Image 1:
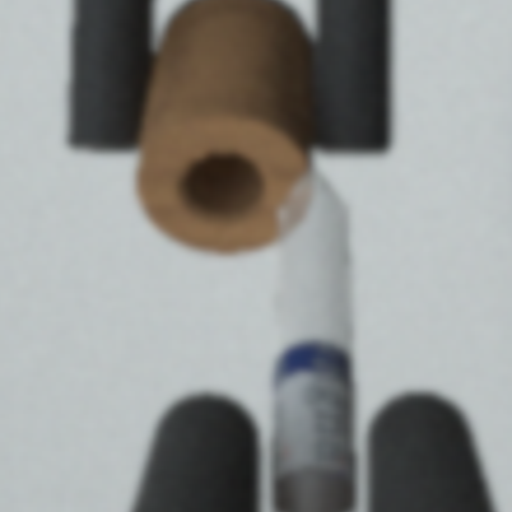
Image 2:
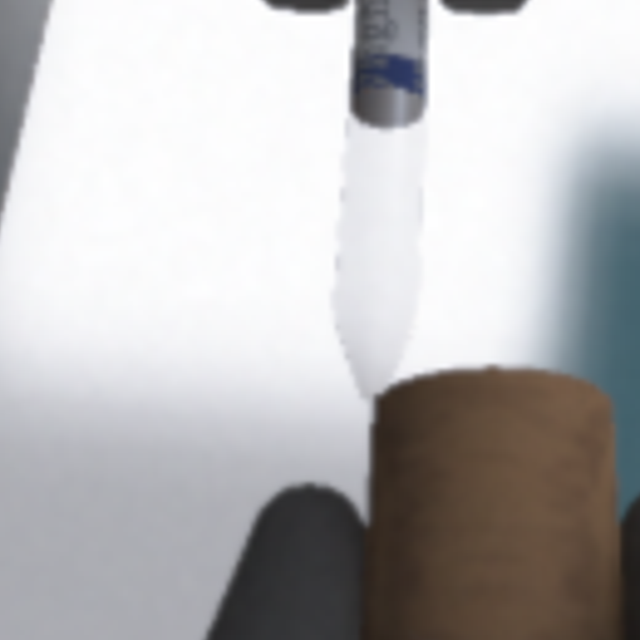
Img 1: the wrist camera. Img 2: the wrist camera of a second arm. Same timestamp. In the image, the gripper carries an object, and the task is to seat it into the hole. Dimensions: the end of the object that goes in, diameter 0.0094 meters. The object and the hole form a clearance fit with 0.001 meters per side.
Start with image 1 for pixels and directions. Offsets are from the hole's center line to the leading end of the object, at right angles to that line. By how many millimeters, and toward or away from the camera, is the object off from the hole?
2.8 mm toward the camera.

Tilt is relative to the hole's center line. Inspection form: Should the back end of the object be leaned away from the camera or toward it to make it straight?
The back end should be leaned 2° toward the camera.

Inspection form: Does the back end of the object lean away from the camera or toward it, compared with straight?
The back end leans 2° away from the camera.

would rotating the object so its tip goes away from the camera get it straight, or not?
yes

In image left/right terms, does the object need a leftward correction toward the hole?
Yes

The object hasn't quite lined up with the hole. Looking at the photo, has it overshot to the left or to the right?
It has overshot to the right.
